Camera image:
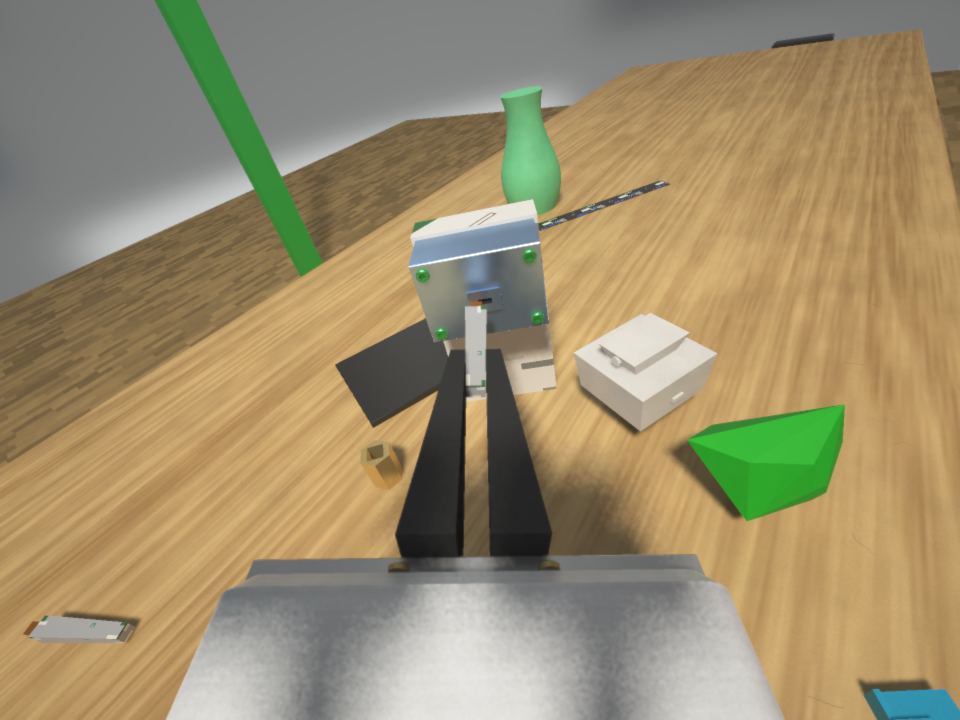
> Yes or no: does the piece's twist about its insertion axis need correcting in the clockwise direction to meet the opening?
No

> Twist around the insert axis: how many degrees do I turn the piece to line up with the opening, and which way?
10°, counterclockwise

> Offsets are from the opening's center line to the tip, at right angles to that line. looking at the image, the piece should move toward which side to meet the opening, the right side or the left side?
the right side

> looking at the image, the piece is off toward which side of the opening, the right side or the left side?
the left side

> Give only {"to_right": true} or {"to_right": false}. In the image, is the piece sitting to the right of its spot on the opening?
{"to_right": false}

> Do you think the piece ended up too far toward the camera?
No
